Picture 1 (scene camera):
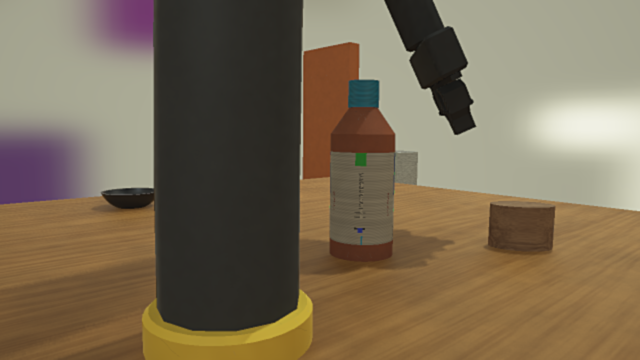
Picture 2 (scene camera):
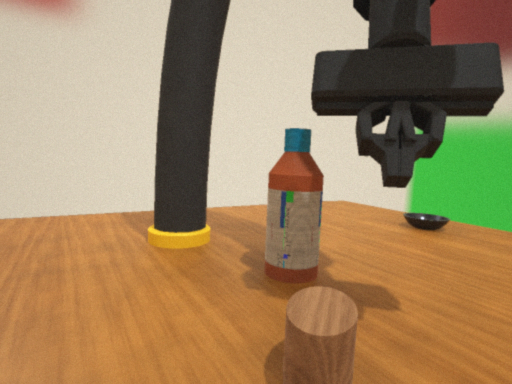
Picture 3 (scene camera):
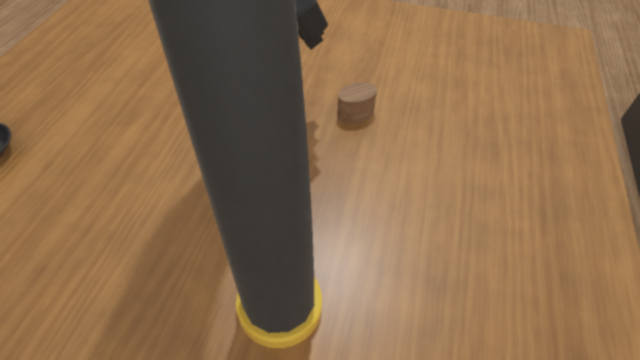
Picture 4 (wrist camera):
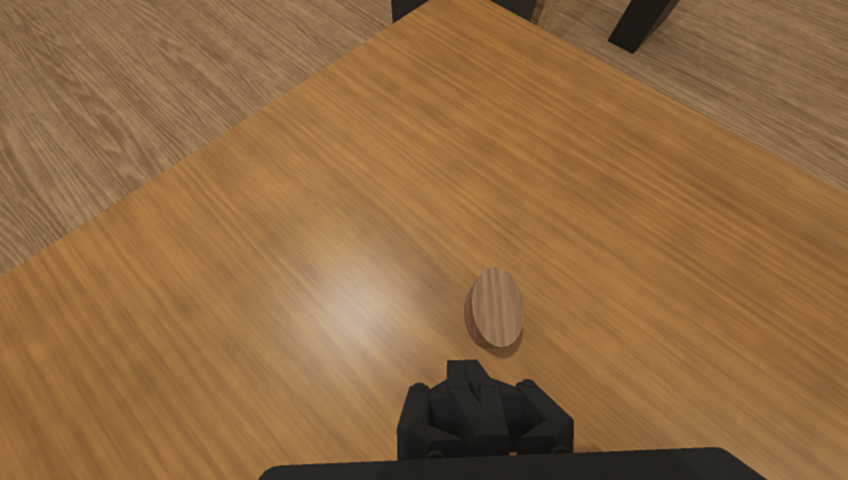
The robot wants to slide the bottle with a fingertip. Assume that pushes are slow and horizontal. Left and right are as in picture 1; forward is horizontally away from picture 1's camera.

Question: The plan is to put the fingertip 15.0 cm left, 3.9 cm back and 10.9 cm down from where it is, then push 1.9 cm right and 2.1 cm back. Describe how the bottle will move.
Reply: It slides along, and stays upright.
